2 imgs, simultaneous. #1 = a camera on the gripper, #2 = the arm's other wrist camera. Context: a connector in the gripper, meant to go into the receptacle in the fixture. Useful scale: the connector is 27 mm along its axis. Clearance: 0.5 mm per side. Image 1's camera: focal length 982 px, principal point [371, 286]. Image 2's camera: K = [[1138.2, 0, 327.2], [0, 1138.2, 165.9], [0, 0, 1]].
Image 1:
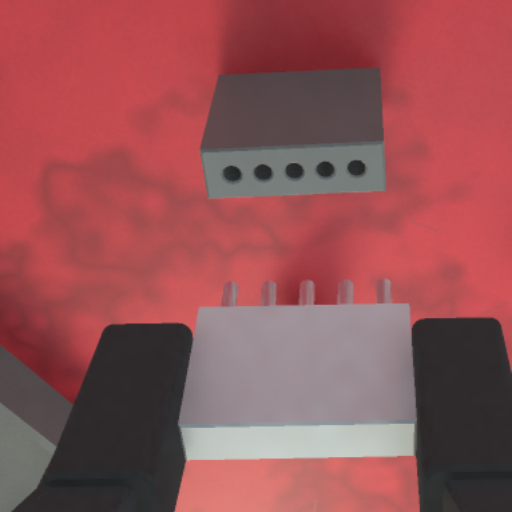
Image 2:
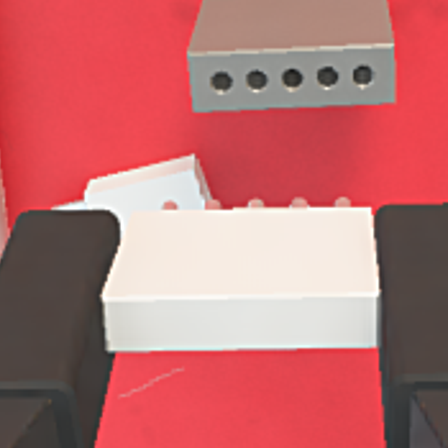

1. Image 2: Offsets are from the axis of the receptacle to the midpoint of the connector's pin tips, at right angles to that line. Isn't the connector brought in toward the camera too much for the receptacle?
No
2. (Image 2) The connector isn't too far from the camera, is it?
Yes, it is.
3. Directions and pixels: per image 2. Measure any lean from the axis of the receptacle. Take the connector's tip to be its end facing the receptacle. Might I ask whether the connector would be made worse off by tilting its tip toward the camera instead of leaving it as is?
No
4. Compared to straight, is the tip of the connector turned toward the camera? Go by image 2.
No
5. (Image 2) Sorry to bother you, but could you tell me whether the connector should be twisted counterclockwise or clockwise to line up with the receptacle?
Counterclockwise
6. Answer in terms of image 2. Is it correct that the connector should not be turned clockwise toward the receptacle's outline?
Yes
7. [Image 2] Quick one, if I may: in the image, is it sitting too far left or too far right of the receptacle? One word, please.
left
